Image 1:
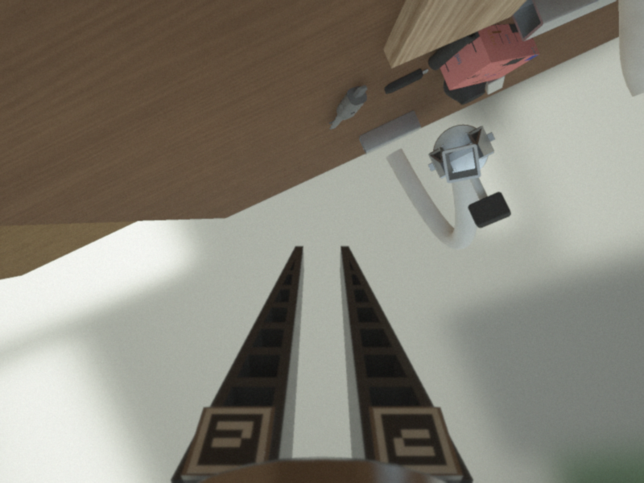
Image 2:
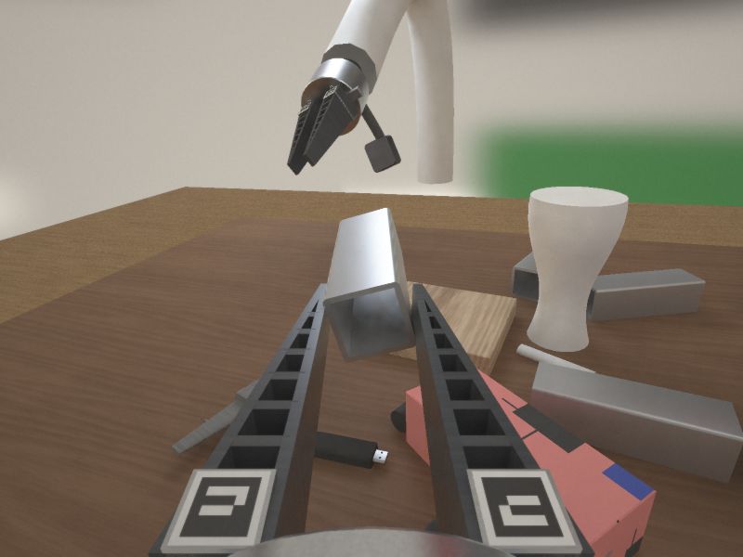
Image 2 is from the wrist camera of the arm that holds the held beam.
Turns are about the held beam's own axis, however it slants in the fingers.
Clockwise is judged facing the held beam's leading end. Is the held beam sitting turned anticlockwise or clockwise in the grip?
Clockwise

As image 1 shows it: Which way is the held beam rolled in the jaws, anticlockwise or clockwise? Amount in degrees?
Clockwise, 16°
